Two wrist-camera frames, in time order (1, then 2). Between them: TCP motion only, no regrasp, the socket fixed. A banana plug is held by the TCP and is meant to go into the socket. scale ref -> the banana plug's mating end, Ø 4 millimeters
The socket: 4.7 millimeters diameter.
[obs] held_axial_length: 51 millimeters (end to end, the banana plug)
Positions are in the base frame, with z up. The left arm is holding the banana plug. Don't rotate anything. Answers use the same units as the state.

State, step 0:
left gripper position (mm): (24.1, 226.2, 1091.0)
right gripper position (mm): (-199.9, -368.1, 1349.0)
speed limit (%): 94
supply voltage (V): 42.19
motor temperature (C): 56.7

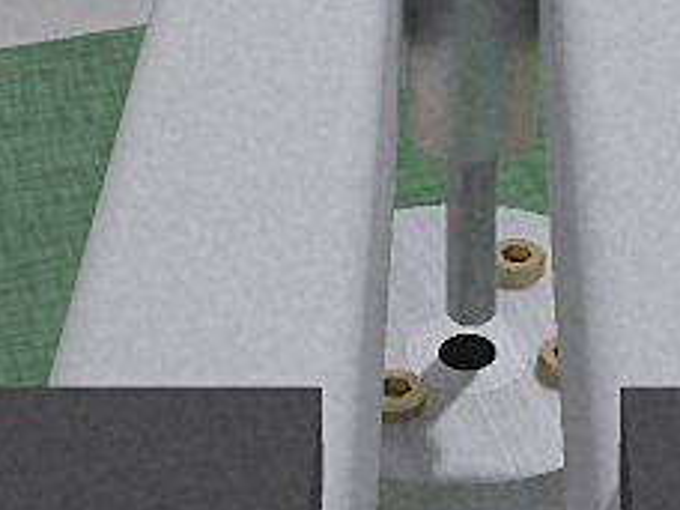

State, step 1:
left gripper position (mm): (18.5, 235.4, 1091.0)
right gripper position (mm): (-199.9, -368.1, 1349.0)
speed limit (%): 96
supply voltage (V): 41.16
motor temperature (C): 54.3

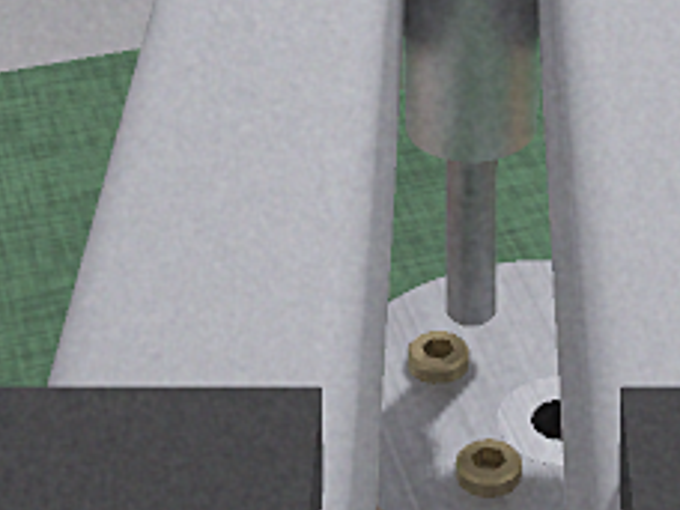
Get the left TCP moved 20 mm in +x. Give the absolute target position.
(38.5, 235.4, 1091.0)
